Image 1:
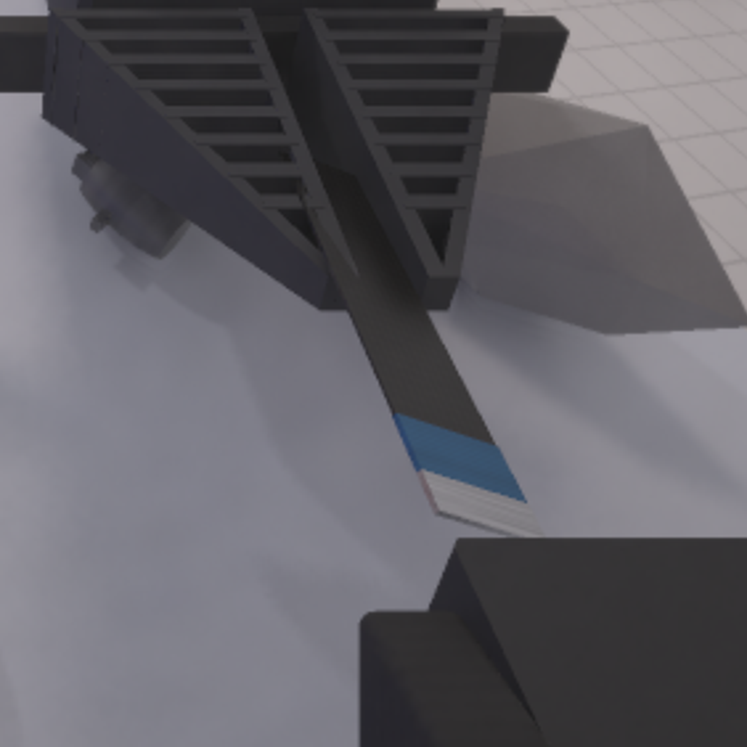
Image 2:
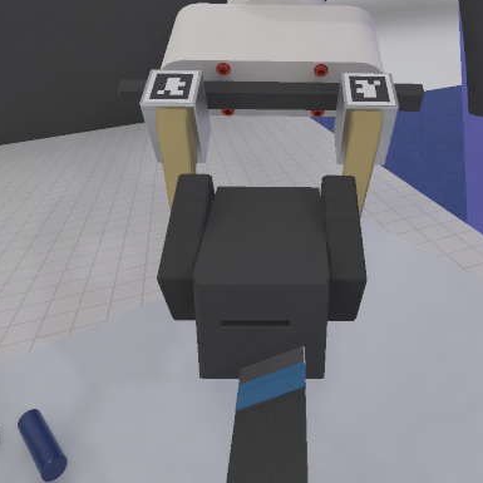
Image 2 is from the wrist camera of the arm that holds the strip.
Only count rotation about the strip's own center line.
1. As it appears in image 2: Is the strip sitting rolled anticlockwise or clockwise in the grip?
Anticlockwise
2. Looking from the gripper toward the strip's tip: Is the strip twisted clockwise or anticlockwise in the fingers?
Anticlockwise
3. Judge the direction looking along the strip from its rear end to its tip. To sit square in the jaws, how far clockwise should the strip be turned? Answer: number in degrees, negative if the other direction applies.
26
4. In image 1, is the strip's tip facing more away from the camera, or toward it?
Toward
